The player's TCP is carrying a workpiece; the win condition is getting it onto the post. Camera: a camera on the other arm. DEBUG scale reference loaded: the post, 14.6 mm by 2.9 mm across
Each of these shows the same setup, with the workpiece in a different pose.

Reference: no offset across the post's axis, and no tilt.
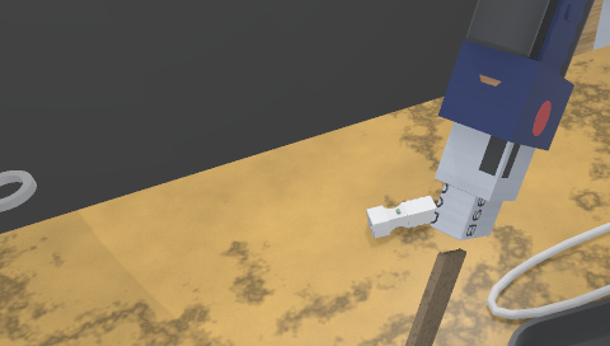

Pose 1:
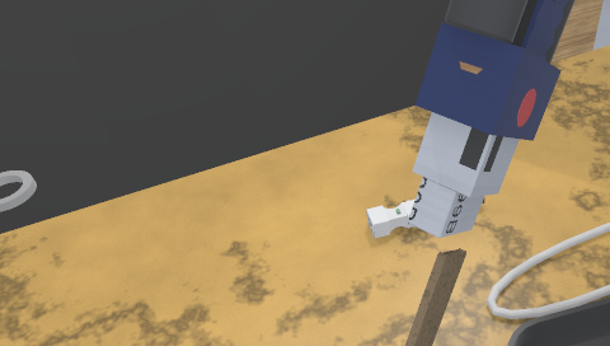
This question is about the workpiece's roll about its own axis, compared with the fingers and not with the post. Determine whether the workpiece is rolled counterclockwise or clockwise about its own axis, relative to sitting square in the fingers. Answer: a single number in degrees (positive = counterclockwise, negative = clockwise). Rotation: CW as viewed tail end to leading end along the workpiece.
0

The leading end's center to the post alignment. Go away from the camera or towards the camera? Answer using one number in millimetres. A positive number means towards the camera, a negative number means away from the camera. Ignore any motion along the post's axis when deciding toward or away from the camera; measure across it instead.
-9

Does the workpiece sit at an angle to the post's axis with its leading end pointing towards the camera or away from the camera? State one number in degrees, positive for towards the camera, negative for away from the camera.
-2

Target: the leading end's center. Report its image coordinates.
[440, 226]

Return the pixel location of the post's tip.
[453, 251]

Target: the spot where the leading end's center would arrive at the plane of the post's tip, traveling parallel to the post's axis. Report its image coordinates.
[431, 252]

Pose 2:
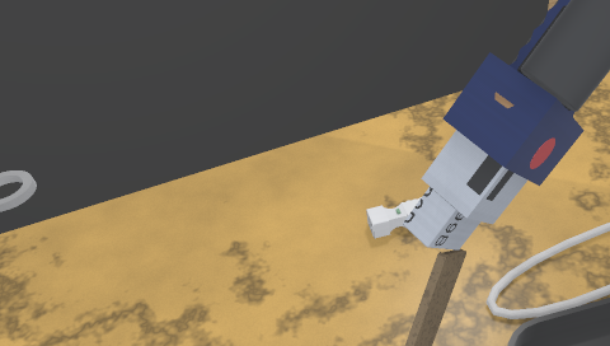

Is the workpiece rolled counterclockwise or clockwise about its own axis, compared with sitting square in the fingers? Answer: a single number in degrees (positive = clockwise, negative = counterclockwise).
30

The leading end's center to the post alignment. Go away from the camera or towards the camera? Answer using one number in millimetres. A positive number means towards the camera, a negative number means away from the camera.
-4

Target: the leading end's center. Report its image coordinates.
[431, 237]

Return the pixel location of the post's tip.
[453, 251]

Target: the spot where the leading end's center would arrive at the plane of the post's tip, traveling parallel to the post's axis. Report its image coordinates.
[428, 246]

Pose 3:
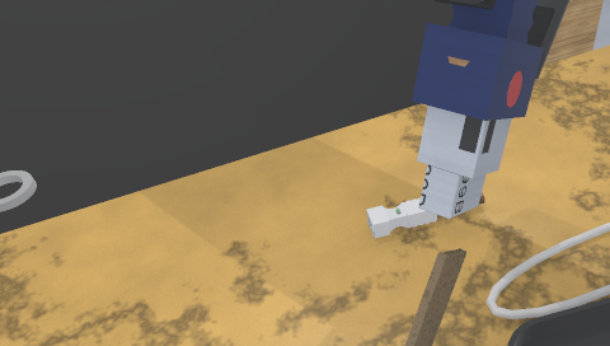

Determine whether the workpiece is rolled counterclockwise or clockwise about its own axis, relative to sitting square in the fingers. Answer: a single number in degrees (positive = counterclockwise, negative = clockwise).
7

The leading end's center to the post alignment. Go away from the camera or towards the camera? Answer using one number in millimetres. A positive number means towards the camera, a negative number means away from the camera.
6

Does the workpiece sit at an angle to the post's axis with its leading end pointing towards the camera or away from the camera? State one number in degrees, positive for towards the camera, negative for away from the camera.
-6

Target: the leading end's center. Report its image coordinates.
[449, 207]

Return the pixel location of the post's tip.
[453, 251]

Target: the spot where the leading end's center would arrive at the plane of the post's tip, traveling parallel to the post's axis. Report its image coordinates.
[437, 241]

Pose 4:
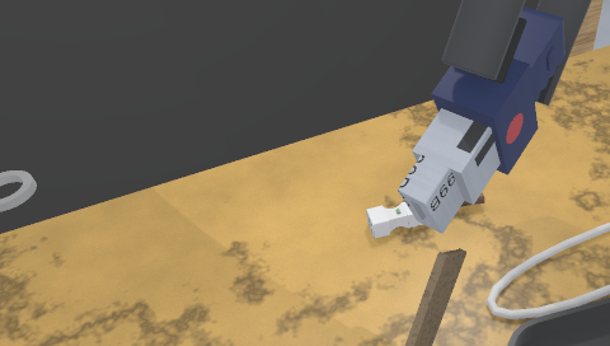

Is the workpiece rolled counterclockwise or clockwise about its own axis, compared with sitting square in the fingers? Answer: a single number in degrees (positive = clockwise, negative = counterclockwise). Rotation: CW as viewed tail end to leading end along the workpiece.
1

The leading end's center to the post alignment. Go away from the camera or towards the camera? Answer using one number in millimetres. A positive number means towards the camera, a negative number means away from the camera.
5

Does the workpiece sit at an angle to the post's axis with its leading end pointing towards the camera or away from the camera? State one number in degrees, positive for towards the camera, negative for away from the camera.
27

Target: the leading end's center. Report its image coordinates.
[420, 213]

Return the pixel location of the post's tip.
[453, 251]

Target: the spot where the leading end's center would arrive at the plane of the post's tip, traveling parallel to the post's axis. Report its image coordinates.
[413, 233]

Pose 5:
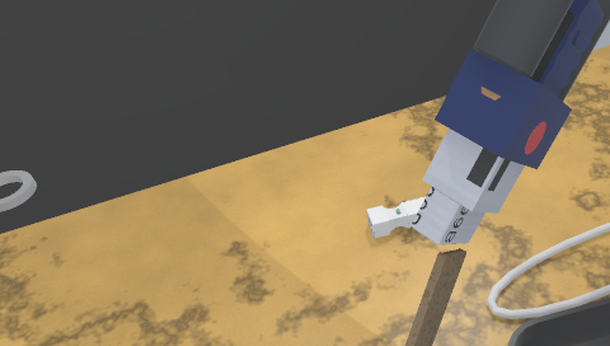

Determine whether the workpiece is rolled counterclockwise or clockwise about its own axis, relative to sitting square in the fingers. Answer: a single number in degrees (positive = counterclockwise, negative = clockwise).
0

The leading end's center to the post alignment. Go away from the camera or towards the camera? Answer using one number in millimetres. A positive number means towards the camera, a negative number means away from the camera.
1

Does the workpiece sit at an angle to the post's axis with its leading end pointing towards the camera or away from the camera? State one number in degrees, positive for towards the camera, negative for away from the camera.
0

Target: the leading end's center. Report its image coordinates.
[440, 235]

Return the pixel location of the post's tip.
[453, 251]

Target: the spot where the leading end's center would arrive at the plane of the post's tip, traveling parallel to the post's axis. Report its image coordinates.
[437, 245]

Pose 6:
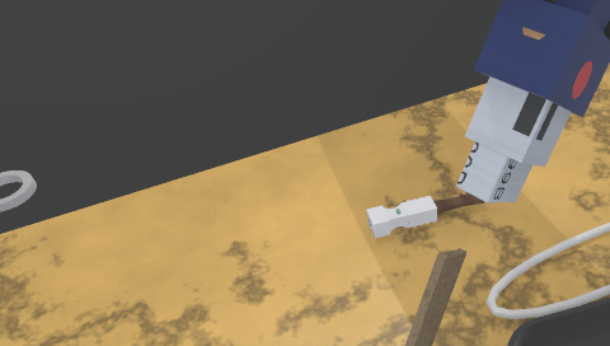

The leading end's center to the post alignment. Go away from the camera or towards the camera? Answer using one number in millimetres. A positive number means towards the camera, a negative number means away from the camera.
-2

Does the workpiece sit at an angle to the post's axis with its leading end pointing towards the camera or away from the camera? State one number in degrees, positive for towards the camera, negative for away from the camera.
-1

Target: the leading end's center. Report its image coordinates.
[486, 194]

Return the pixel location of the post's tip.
[453, 251]

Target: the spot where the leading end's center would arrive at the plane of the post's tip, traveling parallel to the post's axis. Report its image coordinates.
[463, 257]

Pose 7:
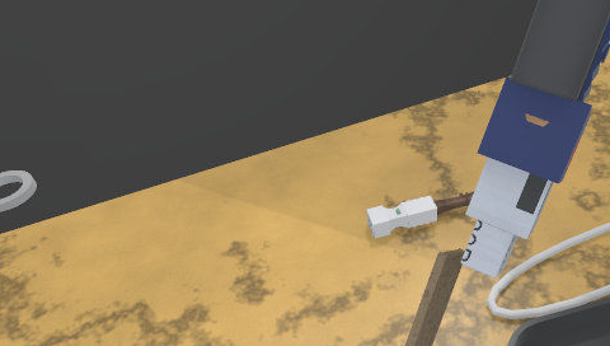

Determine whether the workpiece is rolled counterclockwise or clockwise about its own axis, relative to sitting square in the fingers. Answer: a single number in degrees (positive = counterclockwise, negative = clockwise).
0

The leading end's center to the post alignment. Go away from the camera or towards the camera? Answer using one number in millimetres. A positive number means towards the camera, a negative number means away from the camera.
-4

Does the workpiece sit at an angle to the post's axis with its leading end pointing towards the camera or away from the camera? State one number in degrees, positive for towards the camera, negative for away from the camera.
2

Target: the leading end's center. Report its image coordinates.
[484, 264]

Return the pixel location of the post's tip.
[453, 251]

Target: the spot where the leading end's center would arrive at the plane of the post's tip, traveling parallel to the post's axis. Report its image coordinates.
[483, 266]
